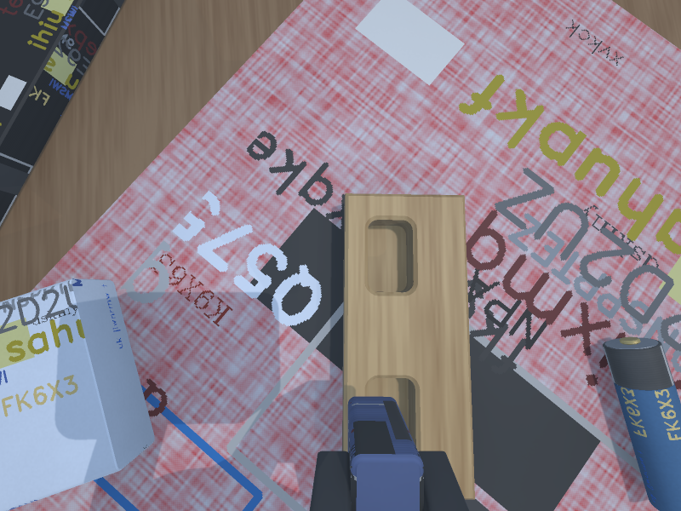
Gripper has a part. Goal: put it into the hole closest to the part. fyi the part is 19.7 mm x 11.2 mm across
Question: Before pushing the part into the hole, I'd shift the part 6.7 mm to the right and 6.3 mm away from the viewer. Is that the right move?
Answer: Yes. It's already straight, so go ahead.
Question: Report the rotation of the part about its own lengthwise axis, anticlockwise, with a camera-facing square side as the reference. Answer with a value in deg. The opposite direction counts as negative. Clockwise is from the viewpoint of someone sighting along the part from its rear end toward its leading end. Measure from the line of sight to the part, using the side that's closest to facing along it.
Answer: -11
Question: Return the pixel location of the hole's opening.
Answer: (392, 419)
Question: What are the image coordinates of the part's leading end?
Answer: (371, 439)
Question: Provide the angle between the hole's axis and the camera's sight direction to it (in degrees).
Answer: 24°
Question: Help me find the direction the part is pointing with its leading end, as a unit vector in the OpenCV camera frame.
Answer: [0.00, 0.07, 1.00]
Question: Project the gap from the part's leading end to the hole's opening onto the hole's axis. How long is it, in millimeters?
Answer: 20.1 mm
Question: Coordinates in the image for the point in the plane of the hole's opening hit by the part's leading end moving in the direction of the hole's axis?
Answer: (363, 406)
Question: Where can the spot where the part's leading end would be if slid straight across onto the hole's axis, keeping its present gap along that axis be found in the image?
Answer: (409, 456)
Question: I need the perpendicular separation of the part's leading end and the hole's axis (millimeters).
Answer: 9.2 mm
